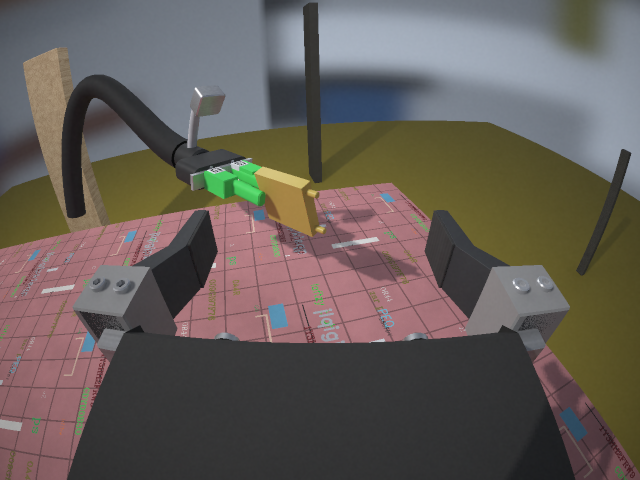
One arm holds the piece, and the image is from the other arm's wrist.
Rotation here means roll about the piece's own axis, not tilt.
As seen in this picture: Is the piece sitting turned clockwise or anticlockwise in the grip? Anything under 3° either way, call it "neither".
Anticlockwise
